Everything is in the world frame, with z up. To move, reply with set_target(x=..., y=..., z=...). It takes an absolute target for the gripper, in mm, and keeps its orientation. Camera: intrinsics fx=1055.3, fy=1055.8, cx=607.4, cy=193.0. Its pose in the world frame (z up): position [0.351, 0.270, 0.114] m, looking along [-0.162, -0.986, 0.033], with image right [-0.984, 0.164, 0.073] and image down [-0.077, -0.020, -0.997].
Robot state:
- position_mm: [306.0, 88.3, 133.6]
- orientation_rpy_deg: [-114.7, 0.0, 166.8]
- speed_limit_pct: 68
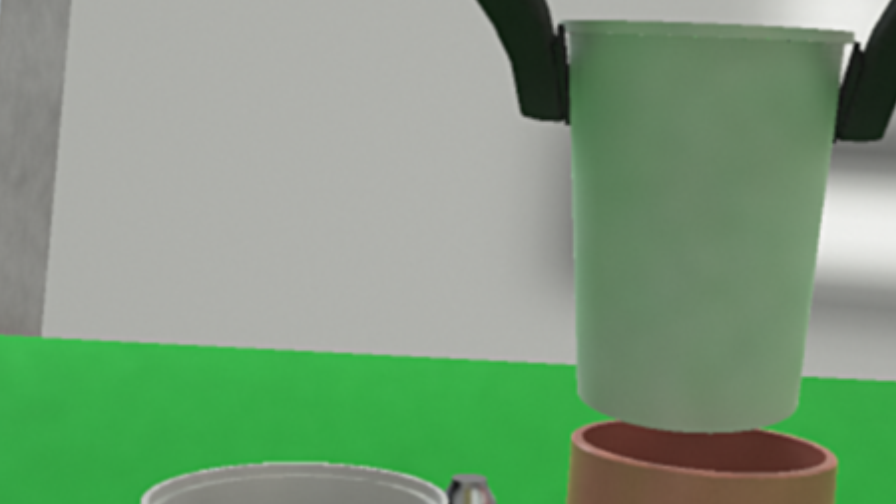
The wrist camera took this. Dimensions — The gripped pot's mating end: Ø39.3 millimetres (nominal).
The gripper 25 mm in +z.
set_target(x=306.0, y=88.3, z=158.6)
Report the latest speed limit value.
68%
